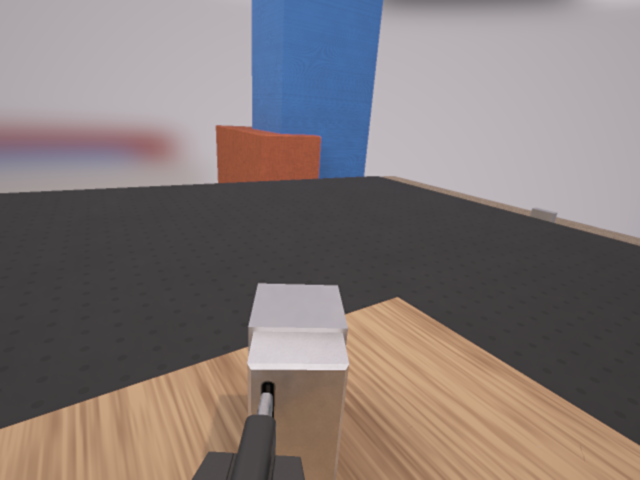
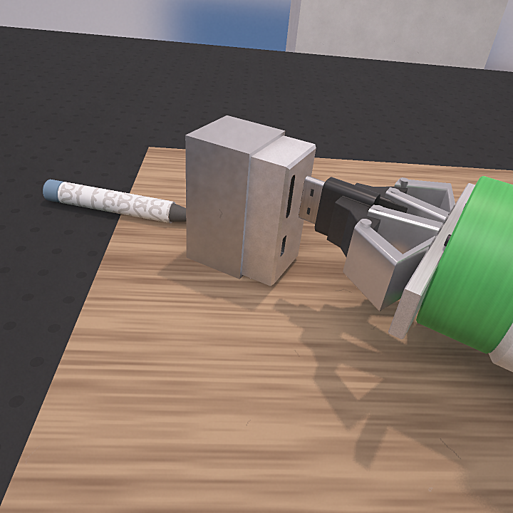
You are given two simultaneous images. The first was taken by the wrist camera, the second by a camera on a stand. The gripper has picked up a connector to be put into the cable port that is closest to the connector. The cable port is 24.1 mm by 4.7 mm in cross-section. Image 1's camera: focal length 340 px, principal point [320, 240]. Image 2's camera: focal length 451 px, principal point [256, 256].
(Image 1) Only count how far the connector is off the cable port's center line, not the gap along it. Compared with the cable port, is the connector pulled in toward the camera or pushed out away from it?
Pulled in
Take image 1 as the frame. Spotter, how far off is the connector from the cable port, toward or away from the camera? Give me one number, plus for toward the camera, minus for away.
+2.1 mm
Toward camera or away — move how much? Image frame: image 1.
2.1 mm away from the camera.
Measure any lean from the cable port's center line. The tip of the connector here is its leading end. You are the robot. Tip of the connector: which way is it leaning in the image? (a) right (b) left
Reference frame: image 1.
a
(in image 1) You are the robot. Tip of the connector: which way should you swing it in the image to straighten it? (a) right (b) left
b
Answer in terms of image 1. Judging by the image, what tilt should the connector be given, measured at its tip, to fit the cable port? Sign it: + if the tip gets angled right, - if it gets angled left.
-4.3°
